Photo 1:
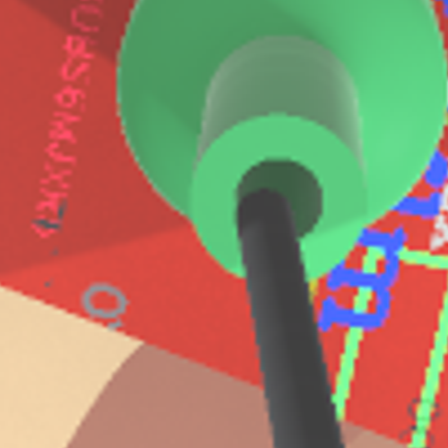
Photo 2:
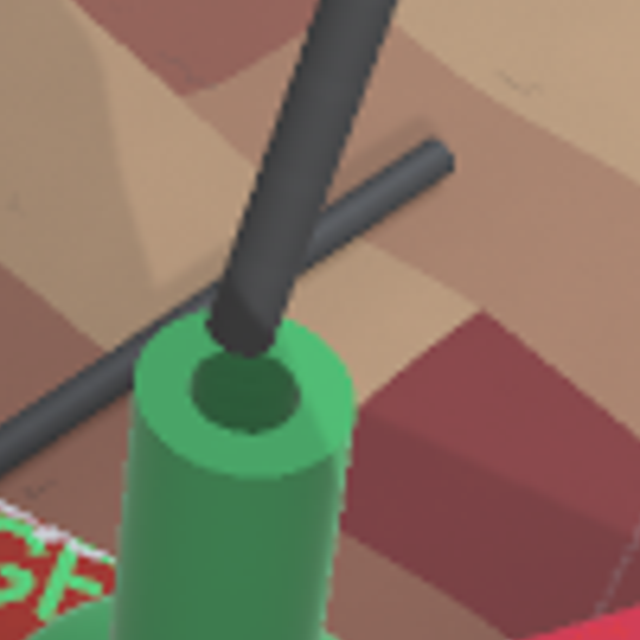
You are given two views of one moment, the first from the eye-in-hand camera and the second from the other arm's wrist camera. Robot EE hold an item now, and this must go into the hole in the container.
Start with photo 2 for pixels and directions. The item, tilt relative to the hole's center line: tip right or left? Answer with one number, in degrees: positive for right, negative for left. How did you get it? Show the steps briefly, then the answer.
Tip at (239, 331)
20 mm back along its center line: (326, 89)
If it were straight, that would be at (267, 101)
The difference has a component of 57.3 px right
At about 17.68 px/mm, that's 57.3 / 17.68 = 3.2 mm
Its rear end leans asin(3.2 / 20) = 9° that way, so its tip points left
Answer: -9
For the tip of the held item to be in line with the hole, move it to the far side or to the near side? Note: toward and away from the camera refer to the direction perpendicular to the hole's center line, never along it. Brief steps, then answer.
Photo 2: tip at (239, 331), hole at (244, 390)
Photo 1: tip at (263, 215), hole at (278, 201)
Let g be the gap along the axis, d the offset away from photo 2's camera, and s the offset to the right in photo 2
s ≈ -0.7 mm
In photo 2 it looks 3.5 mm out along the axis: 0.66 g + 0.75 d = 3.5
In photo 1 it looks -1.1 mm across the axis (right is positive): 1.0 d + 0.02 s = -1.1
Solving: g = 6.5 mm, d = -1.1 mm
Answer: Far side
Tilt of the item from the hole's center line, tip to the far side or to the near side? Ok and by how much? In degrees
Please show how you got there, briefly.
Tip at (239, 331)
20 mm back along its center line: (326, 89)
If it were straight, that would be at (267, 101)
The difference has a component of 24.4 px to the far side
At about 12.24 px/mm, that's 24.4 / 12.24 = 2.0 mm
Its rear end leans asin(2.0 / 20) = 6° that way, so its tip points to the near side
Answer: 6° to the near side
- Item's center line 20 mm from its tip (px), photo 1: (288, 343)
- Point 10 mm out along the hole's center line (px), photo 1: (277, 237)
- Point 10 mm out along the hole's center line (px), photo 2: (258, 281)
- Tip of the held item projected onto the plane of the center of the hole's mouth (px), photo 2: (231, 402)
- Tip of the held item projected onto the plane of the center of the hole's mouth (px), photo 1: (265, 192)
